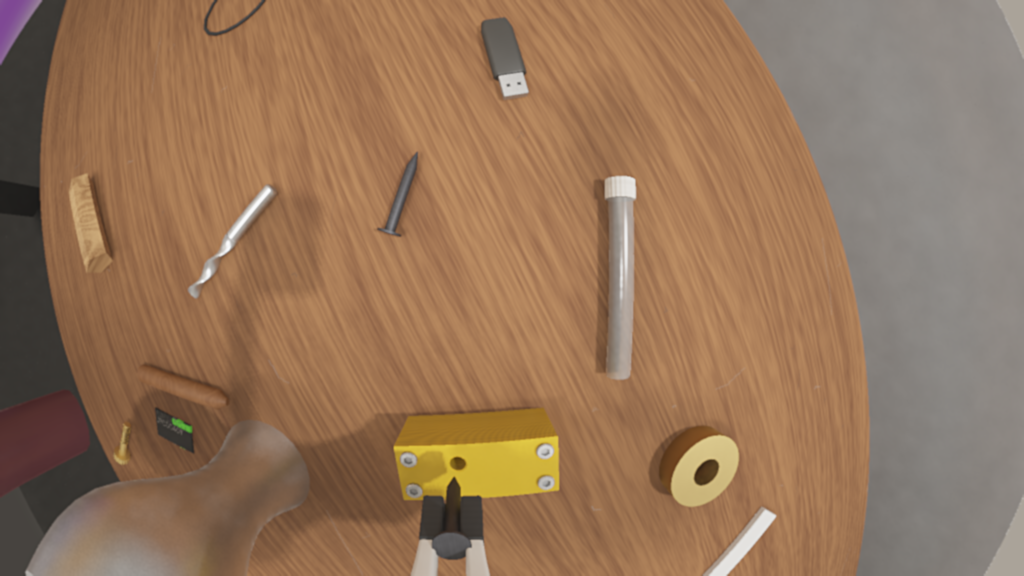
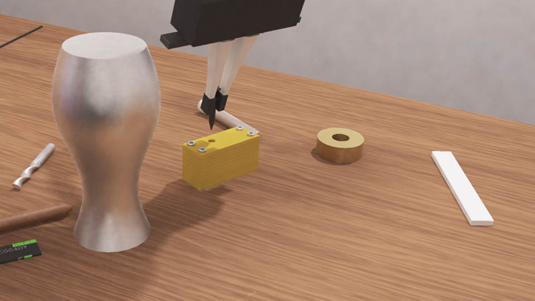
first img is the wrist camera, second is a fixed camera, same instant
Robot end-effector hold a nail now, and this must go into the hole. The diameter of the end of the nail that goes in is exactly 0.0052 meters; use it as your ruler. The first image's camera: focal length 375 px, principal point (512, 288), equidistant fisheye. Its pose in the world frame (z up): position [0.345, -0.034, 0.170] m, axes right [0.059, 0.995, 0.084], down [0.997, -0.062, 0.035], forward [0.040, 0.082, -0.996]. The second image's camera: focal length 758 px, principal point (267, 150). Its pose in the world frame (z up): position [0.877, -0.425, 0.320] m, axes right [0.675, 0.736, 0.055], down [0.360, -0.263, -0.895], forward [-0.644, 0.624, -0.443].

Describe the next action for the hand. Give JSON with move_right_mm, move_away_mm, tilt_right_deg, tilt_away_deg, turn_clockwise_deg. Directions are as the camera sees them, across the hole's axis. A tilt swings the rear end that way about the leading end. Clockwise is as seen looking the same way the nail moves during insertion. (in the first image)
{"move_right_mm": 0.8, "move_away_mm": -0.1, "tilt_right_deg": -2, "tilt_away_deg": -2, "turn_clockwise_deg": 0}

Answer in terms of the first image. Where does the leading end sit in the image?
(454, 477)

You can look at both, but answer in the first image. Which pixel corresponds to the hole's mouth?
(457, 464)

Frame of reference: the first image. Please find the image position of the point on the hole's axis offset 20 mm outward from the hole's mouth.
(454, 490)

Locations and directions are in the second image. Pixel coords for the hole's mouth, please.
(211, 140)

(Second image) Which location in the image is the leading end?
(211, 130)

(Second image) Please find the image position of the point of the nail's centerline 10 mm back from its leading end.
(212, 119)

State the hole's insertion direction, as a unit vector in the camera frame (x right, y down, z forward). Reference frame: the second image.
[-0.06, 0.89, 0.44]

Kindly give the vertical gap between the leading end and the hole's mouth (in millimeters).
10 mm

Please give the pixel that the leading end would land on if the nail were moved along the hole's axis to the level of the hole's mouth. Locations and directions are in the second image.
(210, 140)

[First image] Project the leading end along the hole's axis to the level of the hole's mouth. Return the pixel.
(455, 464)

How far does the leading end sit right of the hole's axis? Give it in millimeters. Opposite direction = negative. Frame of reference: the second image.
-1

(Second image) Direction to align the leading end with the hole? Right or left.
right
